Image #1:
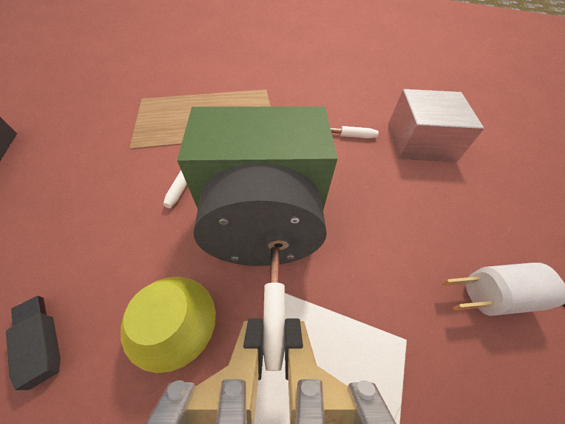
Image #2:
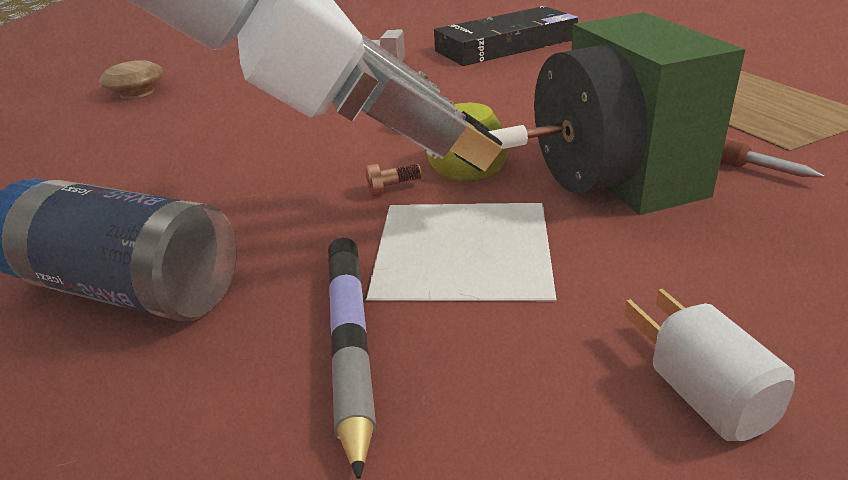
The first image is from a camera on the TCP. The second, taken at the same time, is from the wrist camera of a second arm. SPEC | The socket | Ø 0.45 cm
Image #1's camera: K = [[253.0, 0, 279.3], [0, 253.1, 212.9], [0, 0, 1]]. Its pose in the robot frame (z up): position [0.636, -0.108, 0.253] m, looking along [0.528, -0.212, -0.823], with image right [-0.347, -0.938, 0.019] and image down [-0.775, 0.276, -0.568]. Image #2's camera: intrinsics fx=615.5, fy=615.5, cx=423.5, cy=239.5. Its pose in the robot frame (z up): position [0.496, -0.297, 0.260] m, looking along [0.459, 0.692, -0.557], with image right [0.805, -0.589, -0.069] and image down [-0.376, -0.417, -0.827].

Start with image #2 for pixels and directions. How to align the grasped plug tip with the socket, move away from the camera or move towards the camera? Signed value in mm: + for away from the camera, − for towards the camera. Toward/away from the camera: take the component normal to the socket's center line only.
-0.8
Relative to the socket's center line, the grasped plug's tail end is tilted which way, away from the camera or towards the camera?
away
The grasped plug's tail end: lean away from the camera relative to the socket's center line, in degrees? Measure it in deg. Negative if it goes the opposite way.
+2
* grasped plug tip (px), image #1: (275, 247)
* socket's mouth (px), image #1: (278, 245)
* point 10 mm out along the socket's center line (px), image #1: (279, 265)
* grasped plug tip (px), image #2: (561, 127)
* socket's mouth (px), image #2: (567, 131)
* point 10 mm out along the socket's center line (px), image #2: (547, 135)
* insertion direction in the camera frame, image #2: [0.95, -0.23, 0.22]
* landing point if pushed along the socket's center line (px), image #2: (566, 126)
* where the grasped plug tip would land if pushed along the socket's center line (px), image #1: (274, 244)
